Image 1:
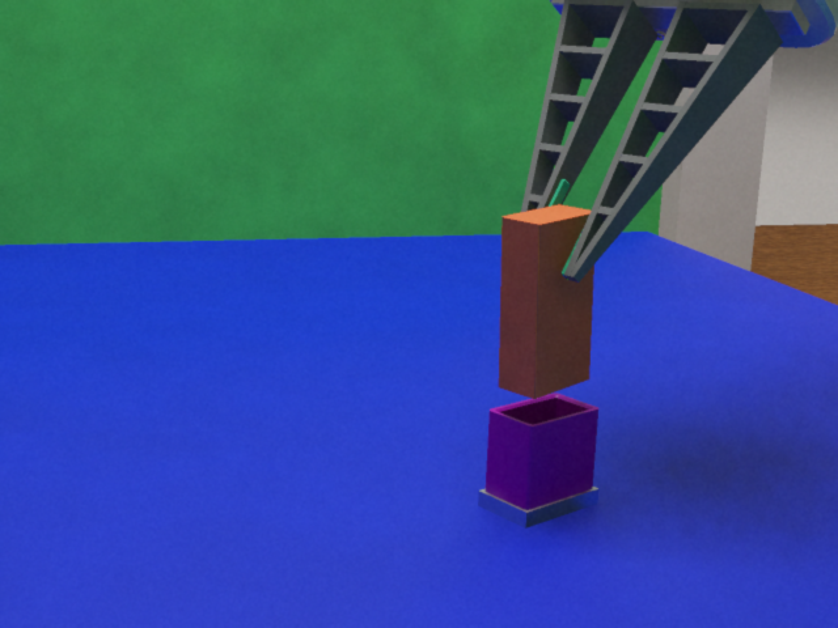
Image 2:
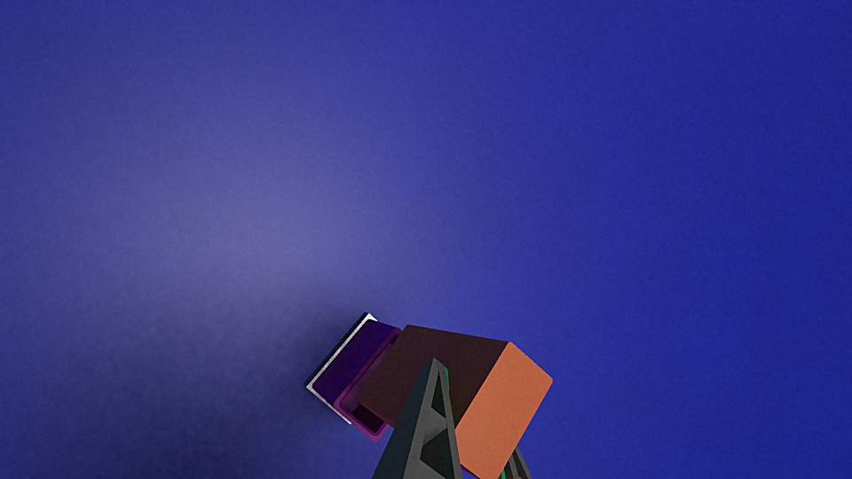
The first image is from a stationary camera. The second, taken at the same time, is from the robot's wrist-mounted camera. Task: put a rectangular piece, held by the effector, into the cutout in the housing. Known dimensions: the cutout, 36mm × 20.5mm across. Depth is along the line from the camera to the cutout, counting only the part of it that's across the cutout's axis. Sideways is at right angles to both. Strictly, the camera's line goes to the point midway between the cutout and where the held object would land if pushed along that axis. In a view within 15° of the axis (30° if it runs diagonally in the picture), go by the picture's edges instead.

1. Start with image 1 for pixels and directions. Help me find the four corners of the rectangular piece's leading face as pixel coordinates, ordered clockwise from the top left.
[497, 387], [553, 368], [590, 379], [534, 399]
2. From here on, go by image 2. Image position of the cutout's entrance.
[386, 384]
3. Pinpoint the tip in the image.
[400, 374]
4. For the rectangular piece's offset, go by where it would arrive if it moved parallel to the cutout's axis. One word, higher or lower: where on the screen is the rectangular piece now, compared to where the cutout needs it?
higher
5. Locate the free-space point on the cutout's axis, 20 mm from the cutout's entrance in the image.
[405, 395]
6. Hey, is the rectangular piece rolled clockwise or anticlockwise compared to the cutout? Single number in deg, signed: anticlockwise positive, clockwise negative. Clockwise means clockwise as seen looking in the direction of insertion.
4
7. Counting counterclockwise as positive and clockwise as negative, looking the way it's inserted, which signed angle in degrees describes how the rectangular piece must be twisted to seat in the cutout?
-4°
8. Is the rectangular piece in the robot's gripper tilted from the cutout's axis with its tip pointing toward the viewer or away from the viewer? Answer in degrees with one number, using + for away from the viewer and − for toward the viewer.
0
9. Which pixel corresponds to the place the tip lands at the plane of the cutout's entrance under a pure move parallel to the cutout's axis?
[388, 368]
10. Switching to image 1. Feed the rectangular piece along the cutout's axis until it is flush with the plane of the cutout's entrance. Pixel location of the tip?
[542, 413]
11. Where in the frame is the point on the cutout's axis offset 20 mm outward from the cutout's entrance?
[547, 363]
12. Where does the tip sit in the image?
[544, 383]
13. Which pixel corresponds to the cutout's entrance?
[544, 409]
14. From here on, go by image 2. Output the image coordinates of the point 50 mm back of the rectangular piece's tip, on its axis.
[464, 399]
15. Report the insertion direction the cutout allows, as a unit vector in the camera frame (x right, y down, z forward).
[-0.42, 0.02, 0.91]
